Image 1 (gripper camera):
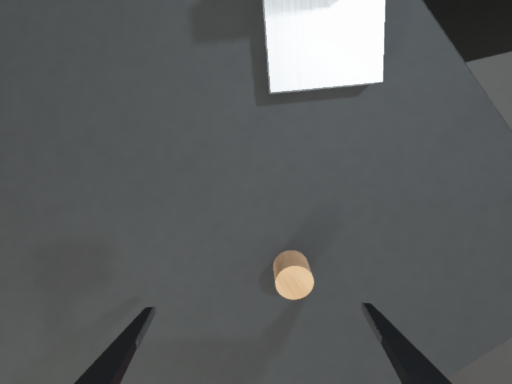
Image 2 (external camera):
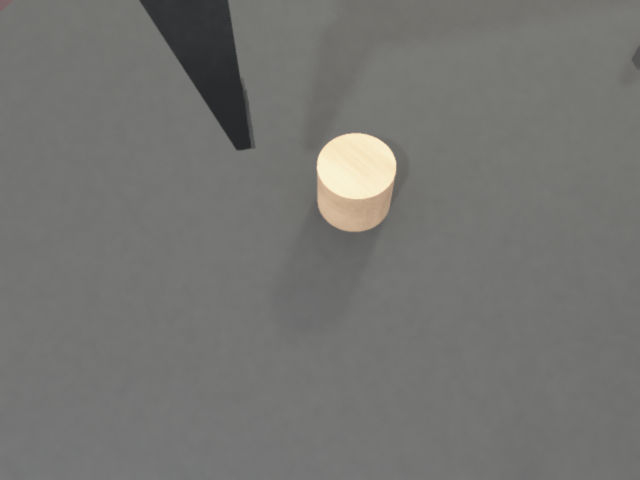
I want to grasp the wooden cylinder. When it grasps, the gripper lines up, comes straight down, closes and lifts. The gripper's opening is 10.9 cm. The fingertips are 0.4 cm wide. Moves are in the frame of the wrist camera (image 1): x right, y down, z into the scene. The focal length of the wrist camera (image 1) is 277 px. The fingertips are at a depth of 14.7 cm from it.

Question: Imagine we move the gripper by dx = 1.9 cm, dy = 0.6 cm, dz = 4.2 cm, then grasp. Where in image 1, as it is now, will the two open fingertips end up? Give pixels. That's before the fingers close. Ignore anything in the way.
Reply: (206, 292) and (365, 289)

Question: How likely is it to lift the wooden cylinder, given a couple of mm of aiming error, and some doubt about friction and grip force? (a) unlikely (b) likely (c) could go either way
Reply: a

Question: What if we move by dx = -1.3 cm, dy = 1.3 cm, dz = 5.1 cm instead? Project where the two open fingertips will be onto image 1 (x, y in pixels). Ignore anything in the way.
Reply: (163, 297) and (315, 294)

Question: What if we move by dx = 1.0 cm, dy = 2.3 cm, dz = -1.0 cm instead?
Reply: (168, 363) and (388, 359)

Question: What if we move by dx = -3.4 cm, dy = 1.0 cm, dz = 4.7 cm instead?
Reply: (132, 294) and (287, 291)

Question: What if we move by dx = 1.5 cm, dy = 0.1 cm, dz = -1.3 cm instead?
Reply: (177, 322) and (403, 318)

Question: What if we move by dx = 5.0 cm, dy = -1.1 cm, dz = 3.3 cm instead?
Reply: (251, 271) and (418, 267)
